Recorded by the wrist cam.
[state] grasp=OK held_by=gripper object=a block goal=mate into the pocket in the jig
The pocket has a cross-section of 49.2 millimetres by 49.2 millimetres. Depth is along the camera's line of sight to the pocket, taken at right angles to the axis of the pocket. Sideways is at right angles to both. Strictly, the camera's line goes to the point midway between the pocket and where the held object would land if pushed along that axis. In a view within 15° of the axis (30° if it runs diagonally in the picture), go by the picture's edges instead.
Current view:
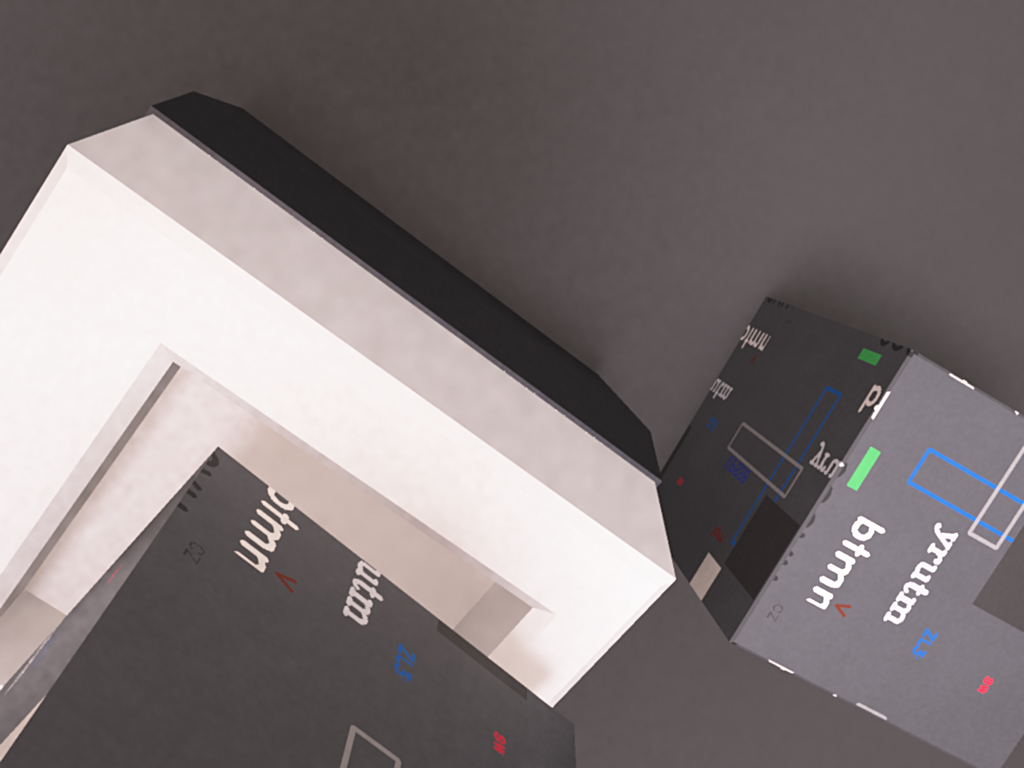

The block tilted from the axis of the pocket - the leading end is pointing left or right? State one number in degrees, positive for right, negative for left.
0
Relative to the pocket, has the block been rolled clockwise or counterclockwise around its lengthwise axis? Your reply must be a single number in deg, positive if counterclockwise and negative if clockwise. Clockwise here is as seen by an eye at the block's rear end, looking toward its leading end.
-5
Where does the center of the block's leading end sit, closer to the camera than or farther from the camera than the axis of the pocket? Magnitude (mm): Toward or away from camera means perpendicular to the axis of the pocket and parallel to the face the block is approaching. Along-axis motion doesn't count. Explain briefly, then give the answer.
Leading end at (263, 728), pocket at (237, 645)
Gap along the axis ≈ 10.2 mm
Pushed straight in, it lands at (284, 672)
Its miss has a component of 9.3 px farther from the camera
Scale that way ≈ 7.08 px/mm
Offset = 9.3 / 7.08 = 1.3 mm
=> farther, 1.3 mm
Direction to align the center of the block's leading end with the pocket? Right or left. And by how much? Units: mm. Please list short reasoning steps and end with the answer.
Leading end at (263, 728), pocket at (237, 645)
Gap along the axis ≈ 10.2 mm
Pushed straight in, it lands at (284, 672)
Its miss has a component of 53.1 px right
Scale that way ≈ 8.57 px/mm
Offset = 53.1 / 8.57 = 6.2 mm
=> left, 6.2 mm
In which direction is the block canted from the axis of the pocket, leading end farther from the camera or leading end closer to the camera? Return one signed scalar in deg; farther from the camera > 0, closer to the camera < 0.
0
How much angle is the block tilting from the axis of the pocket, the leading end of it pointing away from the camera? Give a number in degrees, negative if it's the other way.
0
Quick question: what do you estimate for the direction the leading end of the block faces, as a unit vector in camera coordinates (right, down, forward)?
[0.03, -0.35, 0.93]
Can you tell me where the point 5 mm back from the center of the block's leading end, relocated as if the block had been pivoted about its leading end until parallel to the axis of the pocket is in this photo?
(251, 759)
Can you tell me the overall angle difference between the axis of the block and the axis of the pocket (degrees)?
0 deg
